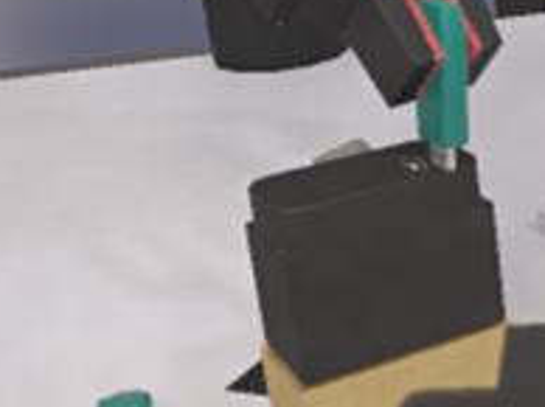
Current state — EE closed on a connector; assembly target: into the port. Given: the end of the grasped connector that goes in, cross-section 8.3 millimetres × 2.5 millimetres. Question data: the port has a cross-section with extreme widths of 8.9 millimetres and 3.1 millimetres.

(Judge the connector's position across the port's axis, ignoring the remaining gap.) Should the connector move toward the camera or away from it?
away
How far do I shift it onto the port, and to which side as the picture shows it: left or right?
7.2 mm to the left
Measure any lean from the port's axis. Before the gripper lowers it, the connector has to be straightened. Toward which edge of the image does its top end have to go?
Left
